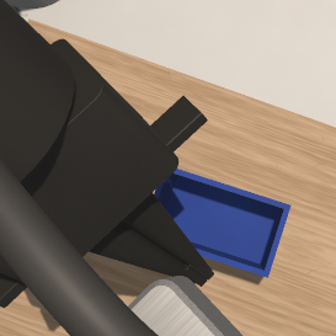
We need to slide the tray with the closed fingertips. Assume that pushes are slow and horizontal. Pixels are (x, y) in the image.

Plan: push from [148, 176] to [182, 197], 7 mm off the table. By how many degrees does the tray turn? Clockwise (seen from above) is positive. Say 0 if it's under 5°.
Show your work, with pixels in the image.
In the image, it goes mostly right.
The center of mass is at [218, 220].
The push's line passes through the center of mass.
Pushing right, through the center of mass, slides it with almost no turn.
Answer: 0
